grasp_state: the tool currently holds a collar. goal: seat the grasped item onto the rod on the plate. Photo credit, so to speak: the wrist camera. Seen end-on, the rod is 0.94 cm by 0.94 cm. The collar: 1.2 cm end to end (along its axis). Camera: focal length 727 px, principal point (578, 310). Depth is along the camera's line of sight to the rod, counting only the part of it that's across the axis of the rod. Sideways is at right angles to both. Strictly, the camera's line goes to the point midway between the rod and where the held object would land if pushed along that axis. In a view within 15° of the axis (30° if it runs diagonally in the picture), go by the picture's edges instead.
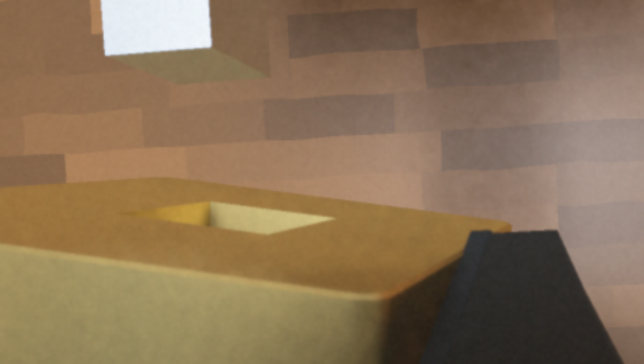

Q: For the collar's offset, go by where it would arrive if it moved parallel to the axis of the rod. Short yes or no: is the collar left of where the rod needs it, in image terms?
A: No

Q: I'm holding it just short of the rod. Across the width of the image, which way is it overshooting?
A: To the right.

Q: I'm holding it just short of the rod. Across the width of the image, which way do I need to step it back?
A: To the left.

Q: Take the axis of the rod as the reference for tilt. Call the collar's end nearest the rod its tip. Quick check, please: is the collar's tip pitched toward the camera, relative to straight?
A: Yes

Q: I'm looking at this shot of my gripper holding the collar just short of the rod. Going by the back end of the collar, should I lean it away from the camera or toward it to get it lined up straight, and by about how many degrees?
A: Toward the camera, 14°

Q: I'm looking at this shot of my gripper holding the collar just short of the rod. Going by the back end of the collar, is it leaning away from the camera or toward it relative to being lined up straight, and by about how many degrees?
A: Away from the camera, 14°

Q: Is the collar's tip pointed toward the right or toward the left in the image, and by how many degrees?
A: Toward the right, 3°

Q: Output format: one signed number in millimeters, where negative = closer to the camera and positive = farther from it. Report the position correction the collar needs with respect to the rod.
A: 3.8

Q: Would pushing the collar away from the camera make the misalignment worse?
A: No
